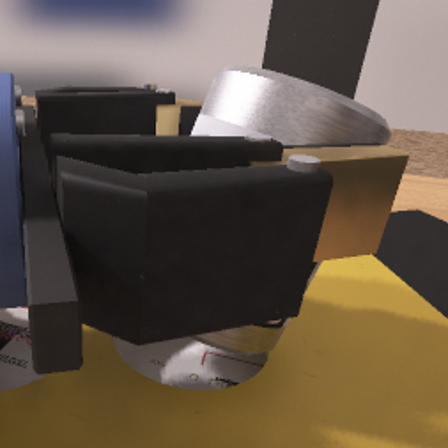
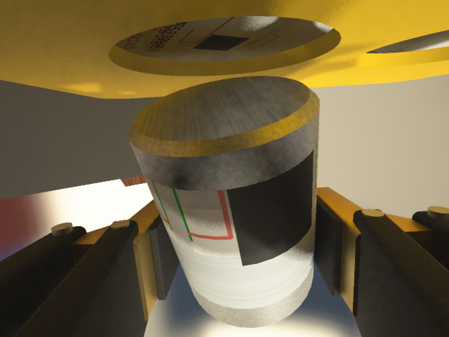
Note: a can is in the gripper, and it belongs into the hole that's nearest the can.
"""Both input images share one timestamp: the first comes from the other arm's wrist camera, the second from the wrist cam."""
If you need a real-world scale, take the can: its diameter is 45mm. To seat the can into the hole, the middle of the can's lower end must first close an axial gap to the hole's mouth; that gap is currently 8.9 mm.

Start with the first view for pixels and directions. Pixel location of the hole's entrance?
(188, 334)

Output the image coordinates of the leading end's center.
(200, 313)

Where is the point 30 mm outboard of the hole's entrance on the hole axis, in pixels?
(199, 246)

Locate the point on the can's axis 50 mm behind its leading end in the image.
(278, 148)

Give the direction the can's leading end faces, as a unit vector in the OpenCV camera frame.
[-0.35, 0.88, 0.31]

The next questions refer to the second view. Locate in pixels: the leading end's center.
(219, 100)

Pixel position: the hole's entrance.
(224, 58)

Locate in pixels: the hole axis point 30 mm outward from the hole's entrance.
(232, 187)

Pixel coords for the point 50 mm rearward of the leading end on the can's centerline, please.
(245, 241)

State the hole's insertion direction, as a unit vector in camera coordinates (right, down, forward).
[-0.07, -0.98, -0.20]

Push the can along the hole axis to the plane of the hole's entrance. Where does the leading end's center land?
(216, 60)

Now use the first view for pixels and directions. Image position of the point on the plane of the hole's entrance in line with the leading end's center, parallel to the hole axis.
(196, 337)

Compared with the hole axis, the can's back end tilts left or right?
right

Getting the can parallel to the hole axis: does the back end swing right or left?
left

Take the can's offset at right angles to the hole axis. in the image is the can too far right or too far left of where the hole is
too far right

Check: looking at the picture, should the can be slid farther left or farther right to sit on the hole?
Farther left

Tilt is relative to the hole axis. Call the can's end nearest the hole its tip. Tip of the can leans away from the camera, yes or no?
No

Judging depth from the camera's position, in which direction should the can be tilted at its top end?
Toward the camera's position

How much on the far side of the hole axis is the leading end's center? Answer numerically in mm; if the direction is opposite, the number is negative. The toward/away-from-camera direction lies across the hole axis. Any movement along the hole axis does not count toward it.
-1

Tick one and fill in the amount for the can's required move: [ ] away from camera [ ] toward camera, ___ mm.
Away from camera, 1 mm

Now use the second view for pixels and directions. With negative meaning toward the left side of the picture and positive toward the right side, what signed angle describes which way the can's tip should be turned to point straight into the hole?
+6°

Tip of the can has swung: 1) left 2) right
1

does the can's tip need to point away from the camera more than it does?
yes

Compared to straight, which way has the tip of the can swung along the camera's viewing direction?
Toward the camera
